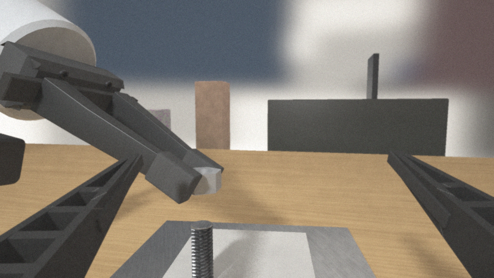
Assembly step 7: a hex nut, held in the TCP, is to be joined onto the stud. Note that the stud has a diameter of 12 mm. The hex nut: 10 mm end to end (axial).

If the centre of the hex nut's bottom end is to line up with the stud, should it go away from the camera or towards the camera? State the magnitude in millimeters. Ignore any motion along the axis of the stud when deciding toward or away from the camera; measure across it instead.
0.0 mm
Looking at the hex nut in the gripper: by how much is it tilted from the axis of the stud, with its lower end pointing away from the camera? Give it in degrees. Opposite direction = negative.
0
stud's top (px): (201,224)
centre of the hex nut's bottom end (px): (201,189)
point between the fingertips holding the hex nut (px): (204,184)
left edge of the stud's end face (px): (191,224)
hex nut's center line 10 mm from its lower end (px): (201,171)
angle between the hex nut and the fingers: 60°
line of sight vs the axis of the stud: 69°
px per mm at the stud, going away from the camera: 0.7
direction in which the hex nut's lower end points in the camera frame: [0.00, 0.99, 0.10]
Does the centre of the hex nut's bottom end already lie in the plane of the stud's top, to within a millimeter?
no
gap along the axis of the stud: 18.8 mm
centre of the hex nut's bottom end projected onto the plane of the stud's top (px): (201,224)
